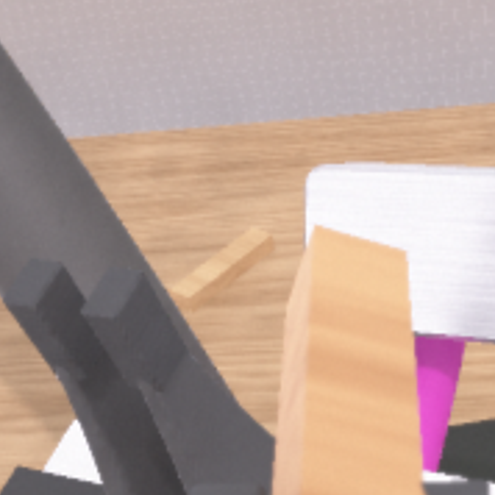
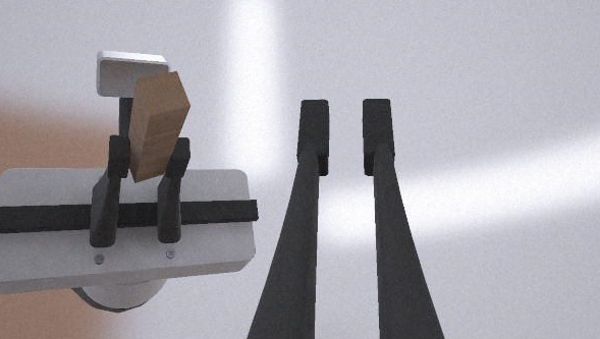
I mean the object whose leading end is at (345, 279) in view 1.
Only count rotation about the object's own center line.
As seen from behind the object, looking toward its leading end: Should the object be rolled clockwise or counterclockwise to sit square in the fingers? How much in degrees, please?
counterclockwise, 18.7°
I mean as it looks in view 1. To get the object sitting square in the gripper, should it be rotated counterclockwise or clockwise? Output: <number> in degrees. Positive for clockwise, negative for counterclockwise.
-18.7
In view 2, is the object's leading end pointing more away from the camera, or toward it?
toward
